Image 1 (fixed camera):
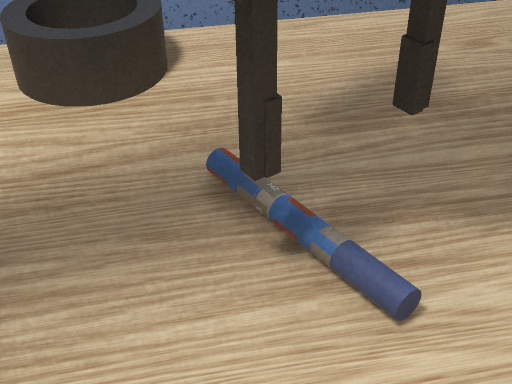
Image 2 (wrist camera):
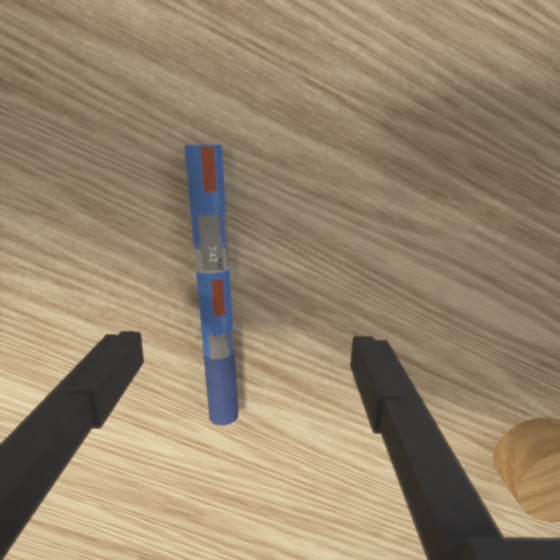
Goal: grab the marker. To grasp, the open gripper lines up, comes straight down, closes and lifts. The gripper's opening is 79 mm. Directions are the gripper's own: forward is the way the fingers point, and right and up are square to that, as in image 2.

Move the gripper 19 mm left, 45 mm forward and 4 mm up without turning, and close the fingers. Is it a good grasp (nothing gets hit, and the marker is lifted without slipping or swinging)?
Yes.

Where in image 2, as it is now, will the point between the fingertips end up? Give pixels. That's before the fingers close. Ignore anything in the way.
(215, 295)
